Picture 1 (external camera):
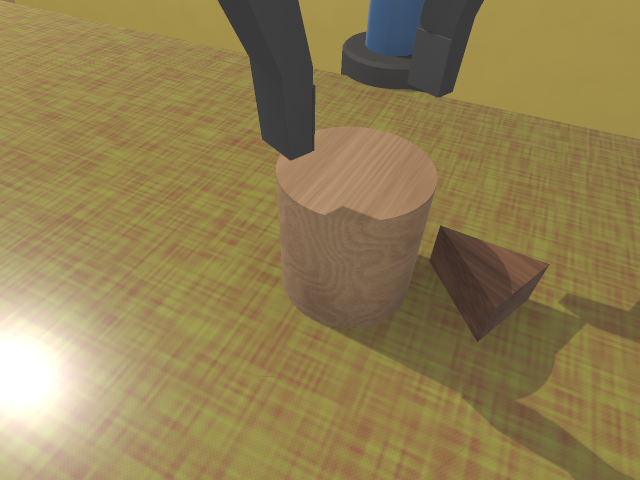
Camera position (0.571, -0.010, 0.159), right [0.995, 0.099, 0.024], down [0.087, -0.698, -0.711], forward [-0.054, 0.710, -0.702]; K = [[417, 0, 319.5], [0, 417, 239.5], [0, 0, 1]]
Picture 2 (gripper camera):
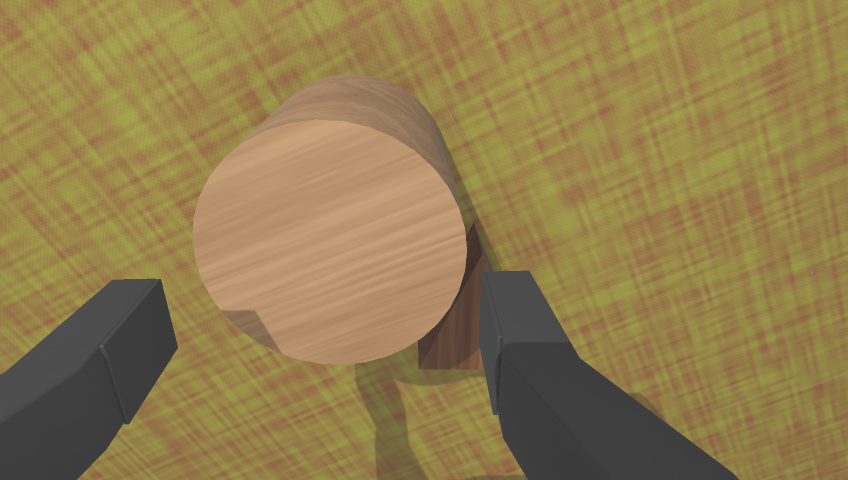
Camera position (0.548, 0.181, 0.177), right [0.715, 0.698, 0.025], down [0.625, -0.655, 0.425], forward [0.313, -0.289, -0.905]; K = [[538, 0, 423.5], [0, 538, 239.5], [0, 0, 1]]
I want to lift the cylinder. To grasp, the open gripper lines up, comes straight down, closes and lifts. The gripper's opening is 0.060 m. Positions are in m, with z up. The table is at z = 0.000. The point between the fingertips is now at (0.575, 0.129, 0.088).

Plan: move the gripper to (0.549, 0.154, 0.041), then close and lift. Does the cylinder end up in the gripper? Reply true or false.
false
